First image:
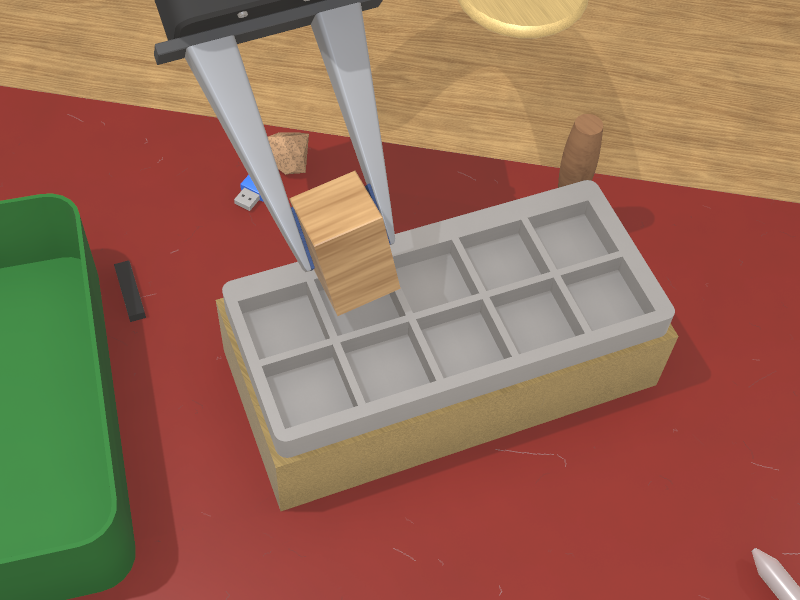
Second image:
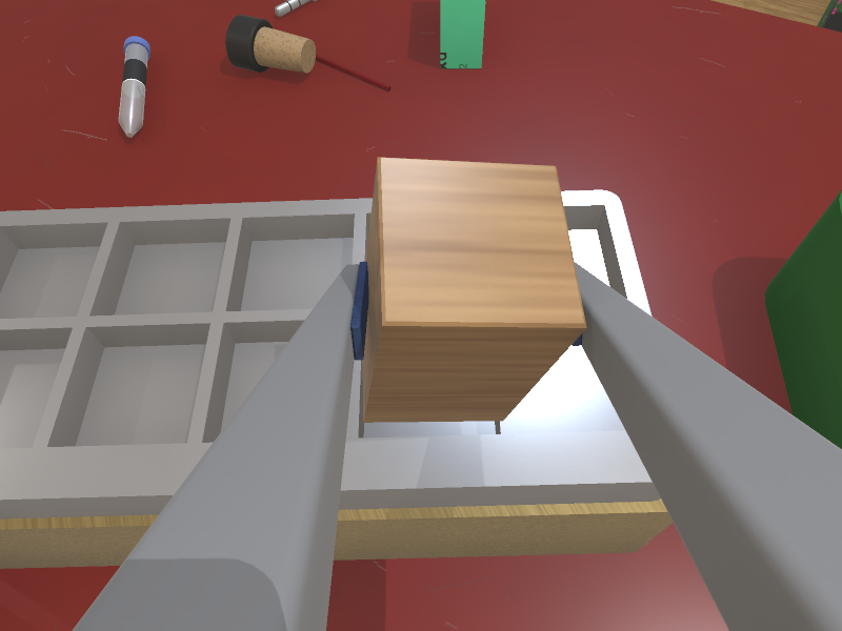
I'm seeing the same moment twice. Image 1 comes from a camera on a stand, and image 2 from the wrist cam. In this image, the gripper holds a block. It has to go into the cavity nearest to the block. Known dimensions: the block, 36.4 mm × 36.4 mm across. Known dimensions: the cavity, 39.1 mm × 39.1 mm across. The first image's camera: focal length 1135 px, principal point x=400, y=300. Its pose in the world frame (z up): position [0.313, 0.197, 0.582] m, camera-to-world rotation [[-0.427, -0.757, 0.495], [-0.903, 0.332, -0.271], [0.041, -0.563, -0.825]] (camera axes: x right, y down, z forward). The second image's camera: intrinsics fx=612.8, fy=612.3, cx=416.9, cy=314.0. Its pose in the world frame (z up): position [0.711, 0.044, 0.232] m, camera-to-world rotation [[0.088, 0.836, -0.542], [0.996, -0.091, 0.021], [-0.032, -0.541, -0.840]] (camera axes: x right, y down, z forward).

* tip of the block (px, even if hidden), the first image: x=356, y=279
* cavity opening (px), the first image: x=359, y=297
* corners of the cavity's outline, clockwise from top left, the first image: x=313, y=279, x=380, y=260, x=406, y=315, x=337, y=336
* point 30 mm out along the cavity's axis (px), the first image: x=360, y=264
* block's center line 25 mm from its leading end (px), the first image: x=347, y=249
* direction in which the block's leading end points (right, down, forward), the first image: [0.15, 0.59, 0.79]
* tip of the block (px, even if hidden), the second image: x=429, y=356
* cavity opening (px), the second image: x=427, y=372
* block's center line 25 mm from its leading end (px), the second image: x=446, y=316
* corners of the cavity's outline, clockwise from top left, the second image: x=362, y=318, x=489, y=314, x=500, y=434, x=358, y=438
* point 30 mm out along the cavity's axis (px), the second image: x=425, y=317
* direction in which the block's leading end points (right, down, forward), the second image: [-0.13, 0.44, 0.89]
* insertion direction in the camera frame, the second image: [0.03, 0.54, 0.84]
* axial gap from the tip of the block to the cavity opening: 13.9 mm
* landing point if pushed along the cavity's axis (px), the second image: x=430, y=380
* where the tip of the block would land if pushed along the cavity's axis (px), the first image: x=356, y=294

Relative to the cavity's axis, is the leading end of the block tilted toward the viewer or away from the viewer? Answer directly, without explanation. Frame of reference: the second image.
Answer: away

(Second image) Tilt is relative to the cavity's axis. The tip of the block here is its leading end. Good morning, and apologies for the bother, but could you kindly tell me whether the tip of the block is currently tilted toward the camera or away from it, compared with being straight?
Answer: Away

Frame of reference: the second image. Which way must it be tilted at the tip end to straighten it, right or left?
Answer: right

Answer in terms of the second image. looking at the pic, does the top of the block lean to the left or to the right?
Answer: right

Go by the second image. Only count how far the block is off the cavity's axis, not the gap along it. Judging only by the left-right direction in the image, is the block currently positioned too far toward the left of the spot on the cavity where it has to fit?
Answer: No

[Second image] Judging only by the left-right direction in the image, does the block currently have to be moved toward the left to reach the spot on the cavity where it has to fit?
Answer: Yes

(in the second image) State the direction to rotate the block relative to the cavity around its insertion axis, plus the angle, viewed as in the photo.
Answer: clockwise, 2°

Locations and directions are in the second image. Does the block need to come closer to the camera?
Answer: No.

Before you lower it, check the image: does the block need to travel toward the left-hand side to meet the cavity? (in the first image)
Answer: No

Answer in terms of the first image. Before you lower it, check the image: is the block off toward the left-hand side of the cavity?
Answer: Yes

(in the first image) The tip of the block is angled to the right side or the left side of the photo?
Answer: It is angled to the right side.

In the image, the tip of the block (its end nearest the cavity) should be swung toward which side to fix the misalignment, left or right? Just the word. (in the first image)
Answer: left
